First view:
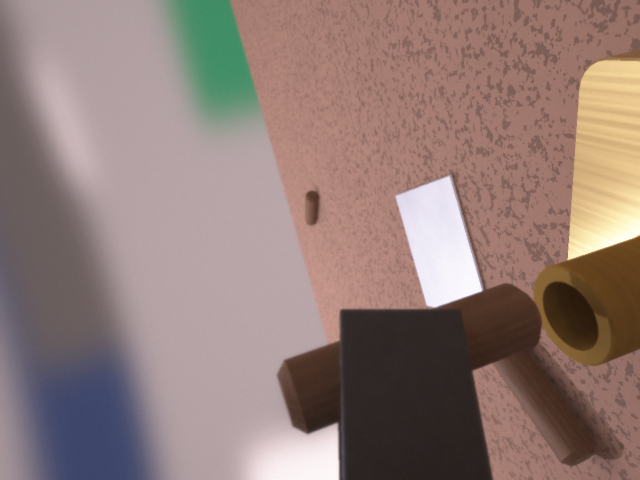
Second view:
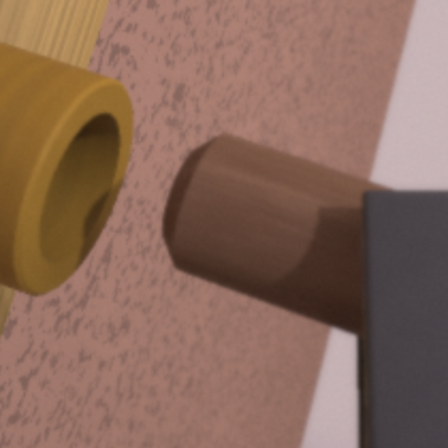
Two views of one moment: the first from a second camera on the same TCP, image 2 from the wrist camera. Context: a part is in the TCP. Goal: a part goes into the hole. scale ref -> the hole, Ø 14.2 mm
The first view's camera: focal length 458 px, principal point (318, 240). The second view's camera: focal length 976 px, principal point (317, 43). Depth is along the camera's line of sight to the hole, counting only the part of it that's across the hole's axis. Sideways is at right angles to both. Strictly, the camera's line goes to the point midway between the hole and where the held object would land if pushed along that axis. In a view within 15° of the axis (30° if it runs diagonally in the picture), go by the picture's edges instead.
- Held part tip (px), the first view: (525, 312)
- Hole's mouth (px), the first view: (568, 315)
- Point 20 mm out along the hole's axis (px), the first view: (479, 348)
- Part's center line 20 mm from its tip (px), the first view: (433, 345)
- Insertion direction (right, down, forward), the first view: [0.94, -0.28, 0.19]
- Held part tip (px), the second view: (184, 194)
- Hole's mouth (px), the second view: (82, 187)
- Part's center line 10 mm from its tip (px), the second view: (285, 229)
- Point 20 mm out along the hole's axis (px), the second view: (288, 260)
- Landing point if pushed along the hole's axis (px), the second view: (101, 165)
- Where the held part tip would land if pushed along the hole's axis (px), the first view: (561, 299)
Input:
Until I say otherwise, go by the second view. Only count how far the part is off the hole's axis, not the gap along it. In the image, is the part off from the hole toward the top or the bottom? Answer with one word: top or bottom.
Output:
top
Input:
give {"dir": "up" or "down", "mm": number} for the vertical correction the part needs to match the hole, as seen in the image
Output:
{"dir": "down", "mm": 2.4}
